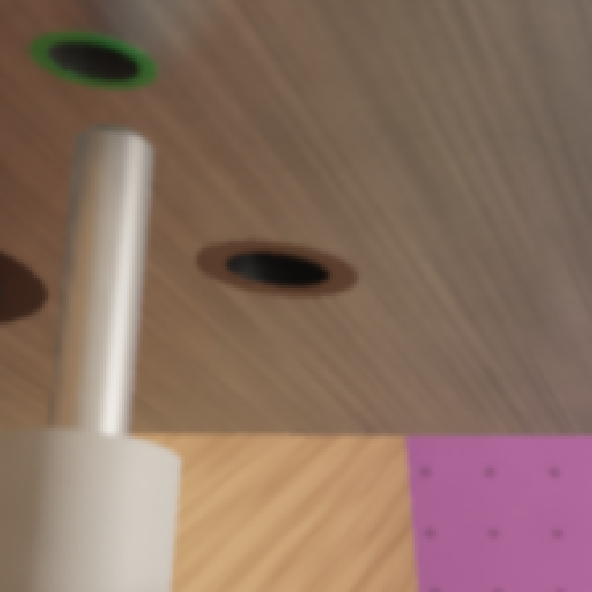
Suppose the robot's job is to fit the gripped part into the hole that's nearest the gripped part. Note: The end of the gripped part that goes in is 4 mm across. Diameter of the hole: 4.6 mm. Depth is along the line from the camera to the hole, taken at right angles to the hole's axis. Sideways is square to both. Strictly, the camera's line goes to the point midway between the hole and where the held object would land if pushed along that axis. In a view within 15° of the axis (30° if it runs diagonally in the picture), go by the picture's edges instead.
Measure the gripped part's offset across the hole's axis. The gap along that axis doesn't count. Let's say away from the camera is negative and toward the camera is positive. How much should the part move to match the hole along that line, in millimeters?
+3 mm
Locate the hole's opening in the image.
(94, 61)
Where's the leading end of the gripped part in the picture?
(115, 135)
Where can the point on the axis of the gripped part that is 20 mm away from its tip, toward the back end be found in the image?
(83, 489)
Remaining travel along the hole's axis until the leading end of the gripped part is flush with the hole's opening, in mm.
2 mm
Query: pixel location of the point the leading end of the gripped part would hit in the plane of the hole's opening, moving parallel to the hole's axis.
(119, 93)
